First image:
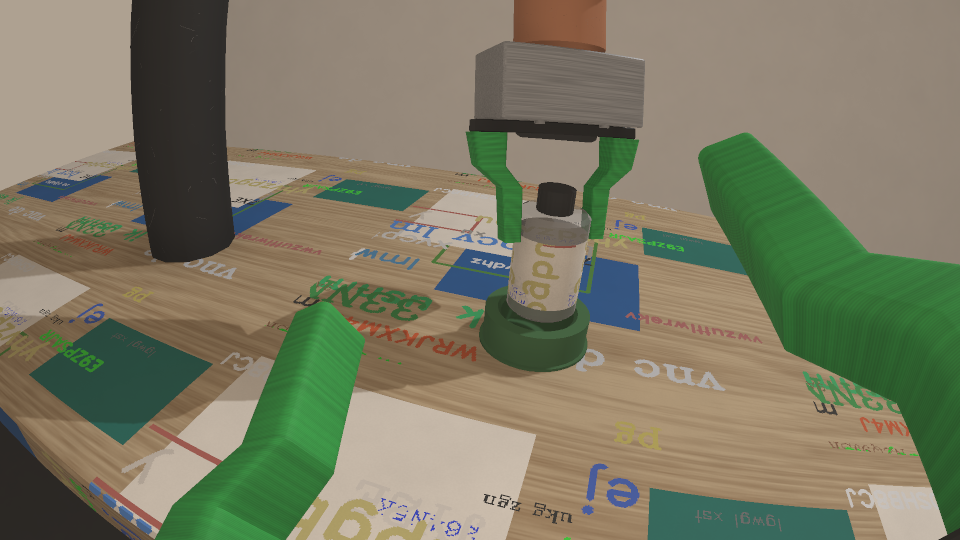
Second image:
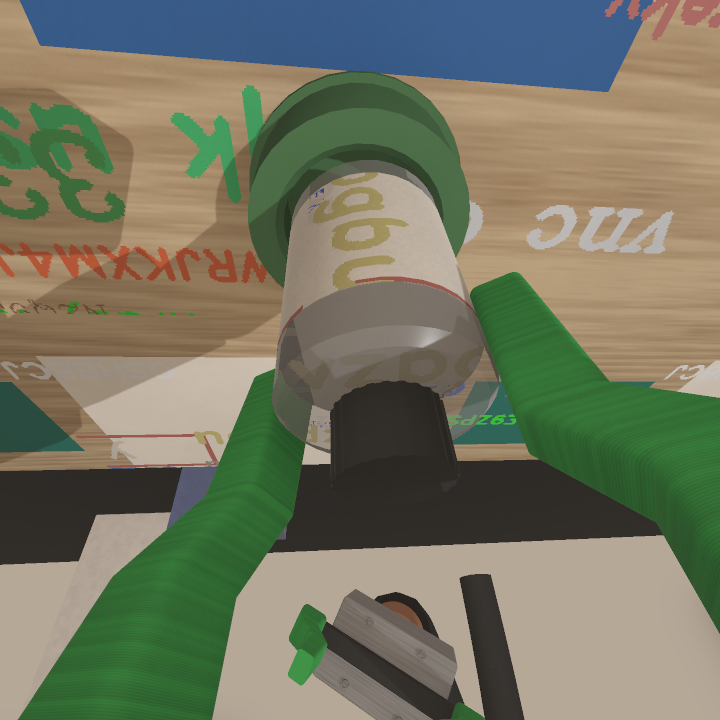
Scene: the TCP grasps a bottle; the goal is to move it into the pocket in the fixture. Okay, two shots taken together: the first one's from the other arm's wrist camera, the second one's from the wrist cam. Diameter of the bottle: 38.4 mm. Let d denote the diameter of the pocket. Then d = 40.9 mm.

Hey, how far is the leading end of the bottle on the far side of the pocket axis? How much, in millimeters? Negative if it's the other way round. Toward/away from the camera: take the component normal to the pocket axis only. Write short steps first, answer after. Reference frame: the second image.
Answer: The second image: leading end at (364, 232), pocket at (360, 233)
The first image: leading end at (540, 305), pocket at (538, 308)
Let g be the gap along the axis, d the offset away from the second image's camera, and s the offset to the right in the second image
s ≈ 1.2 mm
In the second image it looks -0.1 mm out along the axis: 0.52 g + 0.85 d - 0.01 s = -0.1
In the first image it looks 1.8 mm out along the axis: 0.86 g - 0.5 d + 0.05 s = 1.8
Solving: g = 1.4 mm, d = -1.0 mm
Answer: -1.0
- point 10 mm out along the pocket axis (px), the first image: (540, 293)
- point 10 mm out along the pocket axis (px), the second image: (362, 255)
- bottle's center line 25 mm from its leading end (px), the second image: (372, 294)
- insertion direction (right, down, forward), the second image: [-0.06, -0.77, 0.64]
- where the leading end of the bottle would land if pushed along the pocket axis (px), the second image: (364, 229)
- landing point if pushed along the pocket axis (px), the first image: (540, 308)
